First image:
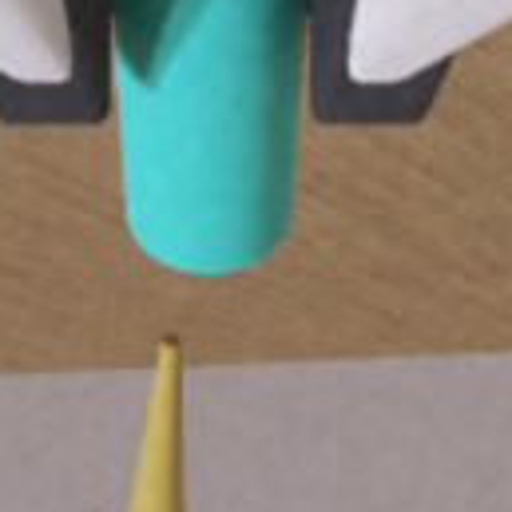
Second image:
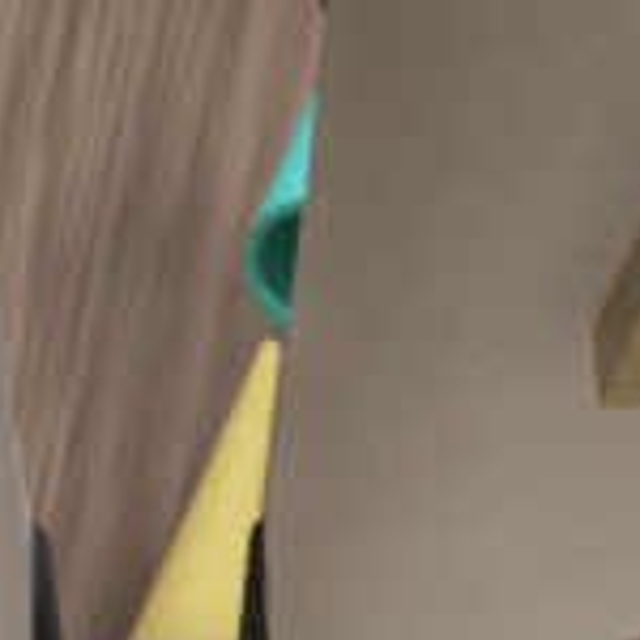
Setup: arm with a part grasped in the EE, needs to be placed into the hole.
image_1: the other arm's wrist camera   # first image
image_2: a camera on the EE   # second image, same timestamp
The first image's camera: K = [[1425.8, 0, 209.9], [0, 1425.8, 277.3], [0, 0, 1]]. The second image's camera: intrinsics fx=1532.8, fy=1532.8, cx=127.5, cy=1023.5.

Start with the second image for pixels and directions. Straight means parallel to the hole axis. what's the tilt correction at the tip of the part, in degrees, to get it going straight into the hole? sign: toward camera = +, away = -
+9°
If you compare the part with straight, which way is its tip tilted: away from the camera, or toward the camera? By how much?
Away from the camera, 9 degrees
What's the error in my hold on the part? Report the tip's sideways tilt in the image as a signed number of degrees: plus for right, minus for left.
-4°
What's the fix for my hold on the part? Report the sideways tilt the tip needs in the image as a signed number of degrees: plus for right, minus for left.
4°
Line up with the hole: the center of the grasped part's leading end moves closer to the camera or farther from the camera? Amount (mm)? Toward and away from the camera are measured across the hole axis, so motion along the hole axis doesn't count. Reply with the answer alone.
Farther, 4.4 mm
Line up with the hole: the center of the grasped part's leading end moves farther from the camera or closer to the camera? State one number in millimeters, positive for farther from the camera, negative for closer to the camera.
+4.4
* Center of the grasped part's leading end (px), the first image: (171, 340)
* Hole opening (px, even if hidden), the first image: (210, 209)
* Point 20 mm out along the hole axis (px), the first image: (210, 324)
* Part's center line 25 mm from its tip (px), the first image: (160, 478)
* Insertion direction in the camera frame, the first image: [0.00, -0.60, -0.80]
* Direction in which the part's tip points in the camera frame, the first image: [0.07, -0.70, -0.71]
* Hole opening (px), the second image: (315, 271)
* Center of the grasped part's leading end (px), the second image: (269, 350)
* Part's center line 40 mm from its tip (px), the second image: (201, 598)
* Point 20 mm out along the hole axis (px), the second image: (268, 387)
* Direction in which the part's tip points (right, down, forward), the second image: [0.20, -0.78, 0.60]
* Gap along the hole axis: 20.4 mm
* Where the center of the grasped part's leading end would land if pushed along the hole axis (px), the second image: (318, 230)
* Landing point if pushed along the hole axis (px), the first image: (167, 223)
